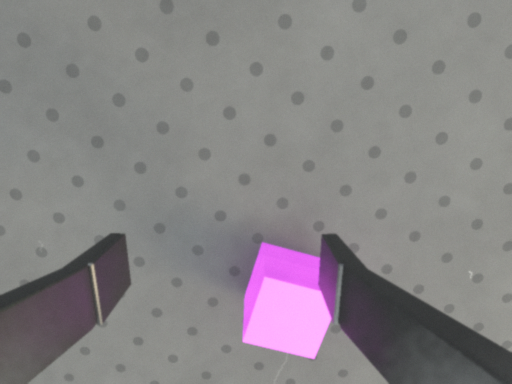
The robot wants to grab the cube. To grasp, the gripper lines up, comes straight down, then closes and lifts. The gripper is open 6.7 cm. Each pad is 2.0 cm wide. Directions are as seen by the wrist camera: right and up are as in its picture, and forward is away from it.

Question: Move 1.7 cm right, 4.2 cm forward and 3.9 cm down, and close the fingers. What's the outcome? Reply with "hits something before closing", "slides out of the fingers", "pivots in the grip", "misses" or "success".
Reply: success

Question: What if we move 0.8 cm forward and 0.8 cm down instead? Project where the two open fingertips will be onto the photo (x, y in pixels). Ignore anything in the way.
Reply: (138, 274) and (314, 274)

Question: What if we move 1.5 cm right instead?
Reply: (173, 259) and (363, 259)
